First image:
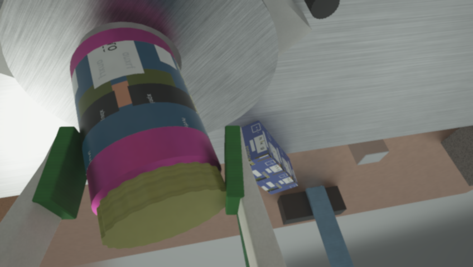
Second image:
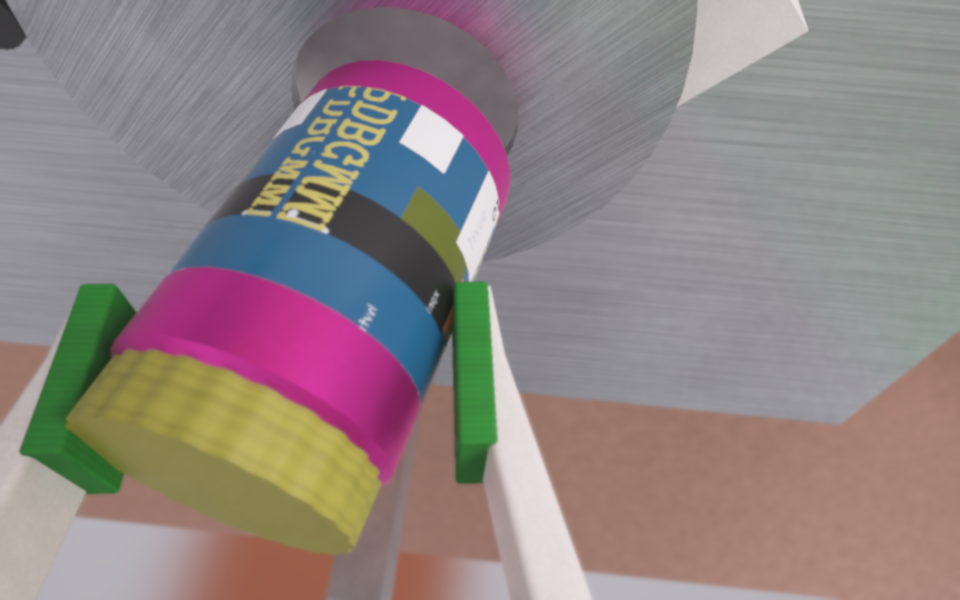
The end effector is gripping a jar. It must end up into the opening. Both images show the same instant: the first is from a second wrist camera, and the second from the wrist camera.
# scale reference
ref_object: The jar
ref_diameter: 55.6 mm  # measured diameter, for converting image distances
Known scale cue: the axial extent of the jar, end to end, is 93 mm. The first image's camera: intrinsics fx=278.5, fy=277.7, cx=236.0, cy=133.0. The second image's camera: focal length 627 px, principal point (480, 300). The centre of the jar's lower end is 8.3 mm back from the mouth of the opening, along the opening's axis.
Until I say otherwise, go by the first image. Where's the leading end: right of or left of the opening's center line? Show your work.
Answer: Leading end at (125, 67), opening at (132, 64)
Gap along the axis ≈ 8.3 mm
Pushed straight in, it lands at (126, 57)
Its miss has a component of 6.5 px left
Scale that way ≈ 1.81 px/mm
Offset = 6.5 / 1.81 = 3.6 mm
Answer: Left

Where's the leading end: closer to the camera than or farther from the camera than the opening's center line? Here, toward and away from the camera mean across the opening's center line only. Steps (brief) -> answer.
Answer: The first image: leading end at (125, 67), opening at (132, 64)
The second image: leading end at (409, 154), opening at (405, 115)
Let g be the gap along the axis, d the offset away from the first image's camera, and s the offset to the right in the first image
s ≈ -3.6 mm
In the first image it looks 2.2 mm out along the axis: 0.69 g + 0.73 d + 0.01 s = 2.2
In the second image it looks 9.1 mm out along the axis: 0.66 g - 0.75 d - 0.03 s = 9.1
Solving: g = 8.2 mm, d = -4.7 mm
Answer: Closer

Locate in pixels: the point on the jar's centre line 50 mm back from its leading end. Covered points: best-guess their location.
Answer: (146, 138)

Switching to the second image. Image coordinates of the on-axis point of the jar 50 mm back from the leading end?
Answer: (322, 303)

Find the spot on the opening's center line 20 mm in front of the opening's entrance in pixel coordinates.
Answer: (391, 169)

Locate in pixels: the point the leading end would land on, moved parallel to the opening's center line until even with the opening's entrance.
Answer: (414, 132)
